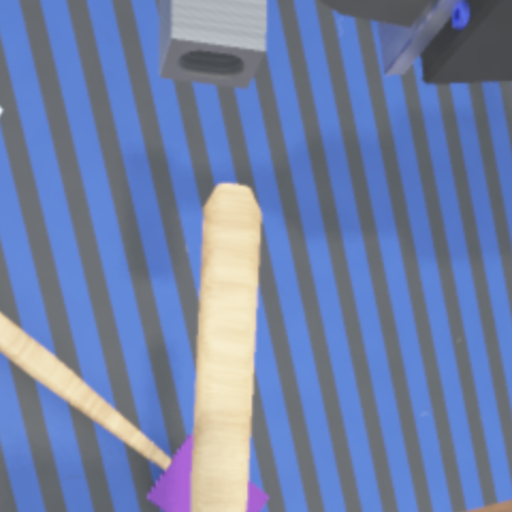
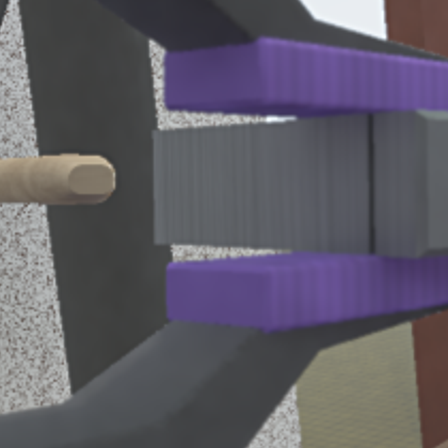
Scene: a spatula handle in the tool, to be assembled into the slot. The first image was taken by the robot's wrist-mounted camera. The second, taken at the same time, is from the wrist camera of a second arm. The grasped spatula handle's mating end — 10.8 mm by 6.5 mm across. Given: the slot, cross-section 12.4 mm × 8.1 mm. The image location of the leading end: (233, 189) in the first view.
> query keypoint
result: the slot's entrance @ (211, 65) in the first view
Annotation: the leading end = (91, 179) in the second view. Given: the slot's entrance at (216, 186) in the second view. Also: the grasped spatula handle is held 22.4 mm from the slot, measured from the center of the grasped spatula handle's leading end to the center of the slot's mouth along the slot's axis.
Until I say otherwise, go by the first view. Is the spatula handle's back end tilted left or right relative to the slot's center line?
Left
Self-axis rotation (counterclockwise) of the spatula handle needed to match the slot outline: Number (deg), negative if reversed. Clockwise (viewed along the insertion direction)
0
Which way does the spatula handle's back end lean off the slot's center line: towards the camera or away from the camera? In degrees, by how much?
Towards, 1 degree
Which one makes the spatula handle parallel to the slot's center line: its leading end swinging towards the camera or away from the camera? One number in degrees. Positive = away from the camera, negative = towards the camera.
-1
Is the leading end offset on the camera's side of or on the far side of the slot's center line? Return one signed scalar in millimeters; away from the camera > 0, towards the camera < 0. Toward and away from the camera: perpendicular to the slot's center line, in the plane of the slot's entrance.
-0.1
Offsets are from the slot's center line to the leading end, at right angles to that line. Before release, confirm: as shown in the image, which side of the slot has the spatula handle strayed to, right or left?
Right
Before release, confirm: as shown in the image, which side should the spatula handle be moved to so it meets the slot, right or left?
Left
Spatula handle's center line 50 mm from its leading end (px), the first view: (220, 459)
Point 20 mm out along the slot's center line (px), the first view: (211, 176)
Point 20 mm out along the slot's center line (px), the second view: (128, 187)
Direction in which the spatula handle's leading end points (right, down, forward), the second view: [0.66, 0.01, -0.75]
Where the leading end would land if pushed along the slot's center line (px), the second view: (188, 177)
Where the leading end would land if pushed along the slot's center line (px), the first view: (233, 64)
